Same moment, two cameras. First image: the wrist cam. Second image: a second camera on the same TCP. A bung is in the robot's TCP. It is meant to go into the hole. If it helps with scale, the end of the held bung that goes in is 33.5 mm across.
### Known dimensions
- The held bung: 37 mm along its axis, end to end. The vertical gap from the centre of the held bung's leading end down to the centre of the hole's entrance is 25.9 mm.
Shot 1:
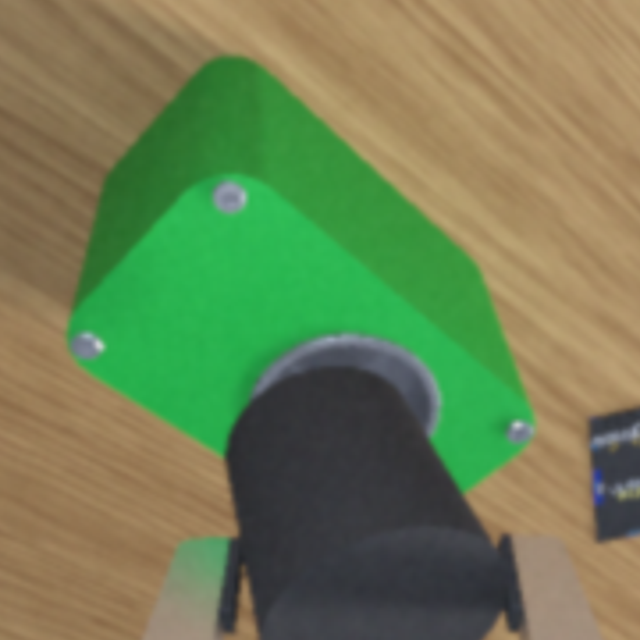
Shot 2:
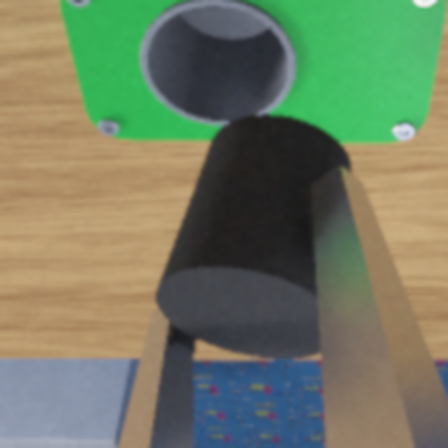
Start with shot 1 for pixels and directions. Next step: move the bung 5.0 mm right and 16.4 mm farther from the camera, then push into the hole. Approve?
Not yet. Tilt the bung's rear end 11° left, pivoting on its leading end. Then make that move, and guide it straight in.
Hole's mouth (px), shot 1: x=345, y=417
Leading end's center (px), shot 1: x=320, y=444
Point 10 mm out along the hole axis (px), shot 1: x=349, y=450
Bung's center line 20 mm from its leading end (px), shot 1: x=353, y=530
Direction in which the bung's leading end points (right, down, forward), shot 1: [-0.28, -0.63, 0.73]
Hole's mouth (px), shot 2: x=217, y=67
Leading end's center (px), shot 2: x=279, y=163
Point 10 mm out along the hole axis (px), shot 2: x=213, y=93
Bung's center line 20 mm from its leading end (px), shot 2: x=263, y=239
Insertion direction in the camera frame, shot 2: [0.07, -0.69, 0.72]
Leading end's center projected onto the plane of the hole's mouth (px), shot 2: x=282, y=90
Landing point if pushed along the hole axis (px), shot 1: x=311, y=352
